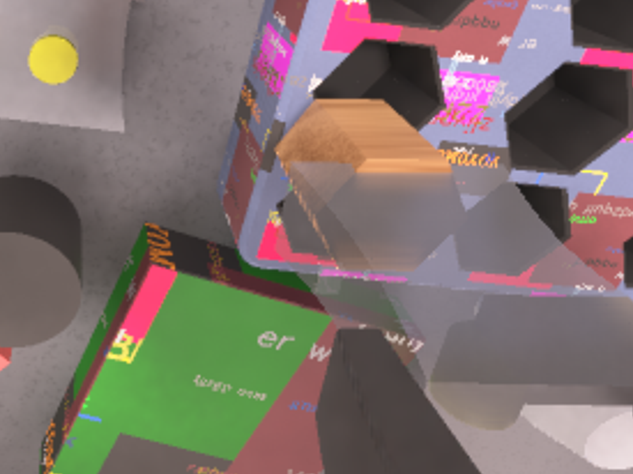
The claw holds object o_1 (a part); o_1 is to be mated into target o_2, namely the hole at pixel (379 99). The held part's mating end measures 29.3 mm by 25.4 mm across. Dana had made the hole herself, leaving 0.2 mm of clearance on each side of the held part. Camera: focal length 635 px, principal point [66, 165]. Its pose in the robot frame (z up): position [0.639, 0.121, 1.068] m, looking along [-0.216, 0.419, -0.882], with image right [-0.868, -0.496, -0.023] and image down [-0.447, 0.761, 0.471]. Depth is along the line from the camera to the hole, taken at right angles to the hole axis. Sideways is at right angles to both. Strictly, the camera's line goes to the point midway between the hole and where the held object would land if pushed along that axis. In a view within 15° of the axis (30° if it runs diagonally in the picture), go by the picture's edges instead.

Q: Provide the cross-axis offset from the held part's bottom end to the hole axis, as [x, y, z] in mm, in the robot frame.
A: [-1.8, -14.0, 0.0]
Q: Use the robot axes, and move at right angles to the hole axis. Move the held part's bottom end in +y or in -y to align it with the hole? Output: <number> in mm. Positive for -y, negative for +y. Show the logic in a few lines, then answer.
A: Move right ≈ 14.1 mm, along [-0.24, -0.97, 0.00]
Move away from the camera ≈ -1.6 mm, along [-0.97, 0.24, 0.00]
y: 14.1 × -0.97 + -1.6 × 0.24 = -14.1 mm
=> 14.1
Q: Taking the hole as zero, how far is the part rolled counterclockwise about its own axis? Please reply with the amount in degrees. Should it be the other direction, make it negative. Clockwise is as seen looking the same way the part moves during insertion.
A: 6
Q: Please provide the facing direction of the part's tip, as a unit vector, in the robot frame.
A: [0.00, 0.00, -1.00]
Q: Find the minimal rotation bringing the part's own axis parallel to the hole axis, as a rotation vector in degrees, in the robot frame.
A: [0, 0, 0]
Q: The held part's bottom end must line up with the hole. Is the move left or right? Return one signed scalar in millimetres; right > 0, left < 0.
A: 14.1
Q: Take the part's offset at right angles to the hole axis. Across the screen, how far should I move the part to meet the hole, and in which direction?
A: 14.1 mm to the right
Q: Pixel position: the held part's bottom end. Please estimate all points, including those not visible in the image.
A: [335, 147]
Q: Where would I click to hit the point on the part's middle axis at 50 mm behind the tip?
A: [441, 281]
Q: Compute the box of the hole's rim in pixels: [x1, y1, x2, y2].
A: [317, 42, 441, 151]
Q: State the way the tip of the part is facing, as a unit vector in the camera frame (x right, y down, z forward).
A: [0.02, -0.47, 0.88]
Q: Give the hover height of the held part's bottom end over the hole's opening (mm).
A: 2.3 mm
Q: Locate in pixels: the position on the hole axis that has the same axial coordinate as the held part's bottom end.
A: [383, 103]
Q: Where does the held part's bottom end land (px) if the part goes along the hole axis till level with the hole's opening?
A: [332, 143]
